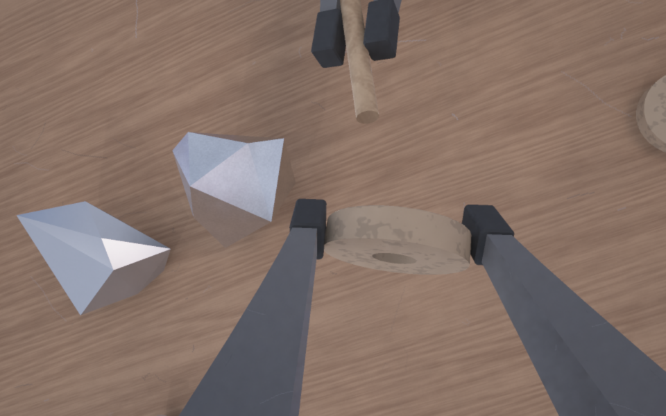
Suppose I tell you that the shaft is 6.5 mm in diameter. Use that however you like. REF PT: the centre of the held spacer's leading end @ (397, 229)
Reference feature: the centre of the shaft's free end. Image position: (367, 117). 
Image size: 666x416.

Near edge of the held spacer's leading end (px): (394, 205)
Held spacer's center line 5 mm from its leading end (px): (395, 248)
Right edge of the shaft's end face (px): (379, 115)
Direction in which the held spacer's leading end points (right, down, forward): [0.15, -0.94, 0.31]
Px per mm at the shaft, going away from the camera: 2.0
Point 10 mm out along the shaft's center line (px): (372, 148)
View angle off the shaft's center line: 57 deg

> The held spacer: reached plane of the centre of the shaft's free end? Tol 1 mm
No
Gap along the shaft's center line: 34.1 mm
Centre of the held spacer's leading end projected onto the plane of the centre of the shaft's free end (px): (378, 114)
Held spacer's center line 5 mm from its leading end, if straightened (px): (400, 248)

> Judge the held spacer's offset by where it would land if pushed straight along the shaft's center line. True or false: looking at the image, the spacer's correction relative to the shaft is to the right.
False

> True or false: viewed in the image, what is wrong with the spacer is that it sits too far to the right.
True

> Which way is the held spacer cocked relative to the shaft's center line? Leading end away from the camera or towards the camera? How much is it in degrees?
Towards, 1 deg
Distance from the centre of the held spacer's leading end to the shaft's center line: 3.2 mm
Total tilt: 15 deg
